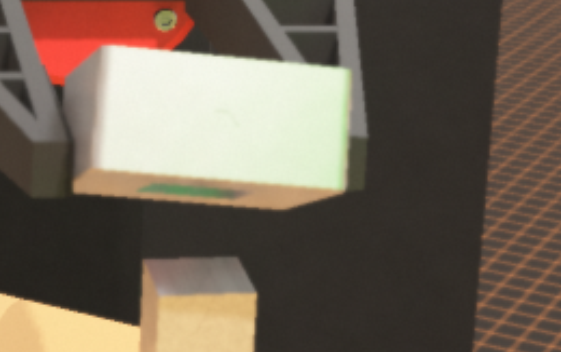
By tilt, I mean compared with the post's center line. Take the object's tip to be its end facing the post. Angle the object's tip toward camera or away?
away

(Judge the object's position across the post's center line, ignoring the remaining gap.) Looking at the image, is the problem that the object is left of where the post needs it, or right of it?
It's left of it.

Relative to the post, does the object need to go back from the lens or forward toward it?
Back from the lens, 1.3 mm.

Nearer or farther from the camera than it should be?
nearer
